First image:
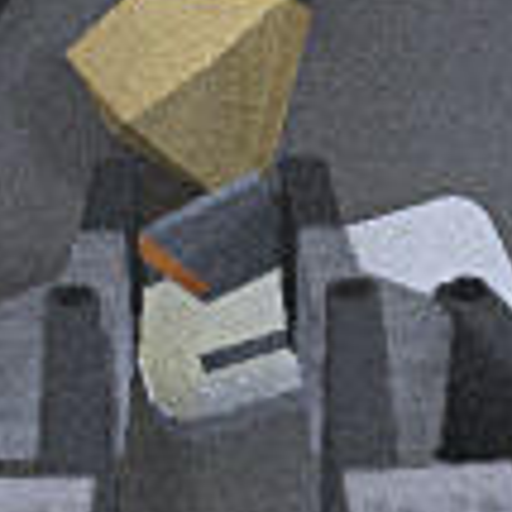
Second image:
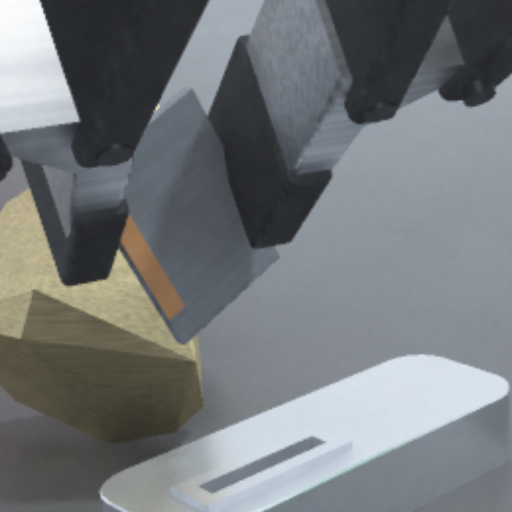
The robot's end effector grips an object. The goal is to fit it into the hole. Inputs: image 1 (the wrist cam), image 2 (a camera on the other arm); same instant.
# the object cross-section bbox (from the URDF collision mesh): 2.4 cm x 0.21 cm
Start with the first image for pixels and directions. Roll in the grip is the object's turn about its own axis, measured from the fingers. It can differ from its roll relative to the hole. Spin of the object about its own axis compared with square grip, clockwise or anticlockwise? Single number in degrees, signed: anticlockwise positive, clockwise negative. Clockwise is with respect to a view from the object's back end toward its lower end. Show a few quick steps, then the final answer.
Across its lower end, its midline runs from (203, 300) to (317, 242)
Square in the fingers, that would run from (200, 282) to (321, 261)
So it's rolled about 19° anticlockwise
Answer: 19

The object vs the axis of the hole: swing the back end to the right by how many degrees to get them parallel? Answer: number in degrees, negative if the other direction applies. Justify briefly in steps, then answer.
Lower end at (259, 272)
30 mm back along its center line: (195, 213)
If it were straight, that would be at (265, 194)
The difference has a component of 68.4 px to the left
At about 6.23 px/mm, that's 68.4 / 6.23 = 11.0 mm
Its back end leans asin(11.0 / 30) = 22° that way, so its lower end points to the right
Answer: 22

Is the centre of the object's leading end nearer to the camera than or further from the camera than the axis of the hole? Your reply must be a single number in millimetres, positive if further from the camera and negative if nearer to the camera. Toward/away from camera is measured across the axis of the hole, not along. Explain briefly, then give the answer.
The first image: lower end at (259, 272), hole at (261, 346)
The second image: lower end at (230, 299), hole at (264, 463)
Let g be the gap along the axis, d the offset away from the first image's camera, and s the offset to the right in the first image
s ≈ -1.4 mm
In the first image it looks 13.5 mm out along the axis: 0.35 g + 0.94 d + 0.01 s = 13.5
In the second image it looks 28.0 mm out along the axis: 0.9 g + 0.42 d + 0.09 s = 28.0
Solving: g = 29.7 mm, d = 3.3 mm
Answer: 3.3

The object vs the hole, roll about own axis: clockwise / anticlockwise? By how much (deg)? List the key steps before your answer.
Across its lower end, its midline runs from (203, 300) to (317, 242)
Matched to the hole, that would run from (203, 299) to (317, 244)
So it's rolled about 1° anticlockwise
Answer: 1° anticlockwise

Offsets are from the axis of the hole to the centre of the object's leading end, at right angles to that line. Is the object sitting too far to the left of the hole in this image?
Yes

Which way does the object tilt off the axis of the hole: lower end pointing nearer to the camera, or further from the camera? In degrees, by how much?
7° further

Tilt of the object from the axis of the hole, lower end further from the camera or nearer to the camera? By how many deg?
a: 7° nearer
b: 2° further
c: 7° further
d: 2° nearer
c

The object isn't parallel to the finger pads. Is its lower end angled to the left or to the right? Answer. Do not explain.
Right
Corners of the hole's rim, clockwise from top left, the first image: (198, 355), (316, 318), (323, 336), (204, 373)
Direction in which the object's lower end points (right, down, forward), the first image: [0.31, 0.40, 0.86]
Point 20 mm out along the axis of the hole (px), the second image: (250, 358)
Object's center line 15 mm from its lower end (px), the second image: (187, 225)
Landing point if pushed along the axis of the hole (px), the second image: (251, 457)
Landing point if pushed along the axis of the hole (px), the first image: (255, 330)

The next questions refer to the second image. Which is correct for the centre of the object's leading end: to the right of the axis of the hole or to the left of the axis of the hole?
Left
